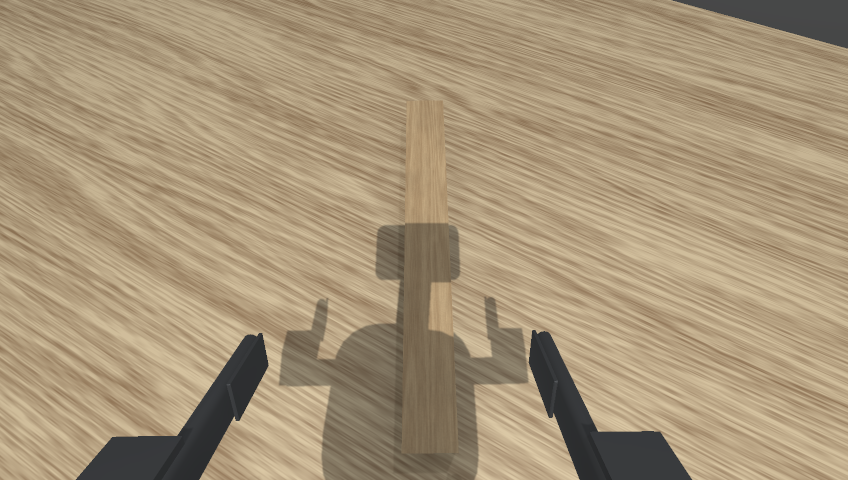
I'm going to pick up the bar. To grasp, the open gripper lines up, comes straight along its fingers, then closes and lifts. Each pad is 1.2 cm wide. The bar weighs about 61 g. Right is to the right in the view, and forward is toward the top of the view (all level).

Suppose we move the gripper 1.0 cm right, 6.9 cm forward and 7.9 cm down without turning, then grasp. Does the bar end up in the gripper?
Yes

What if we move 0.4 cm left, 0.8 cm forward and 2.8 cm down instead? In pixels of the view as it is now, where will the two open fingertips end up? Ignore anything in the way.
(286, 345) and (499, 343)

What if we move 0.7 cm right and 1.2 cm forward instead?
(295, 309) and (548, 307)

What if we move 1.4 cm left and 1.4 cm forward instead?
(229, 305) and (480, 302)

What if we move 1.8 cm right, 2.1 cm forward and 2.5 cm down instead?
(345, 308) and (555, 306)
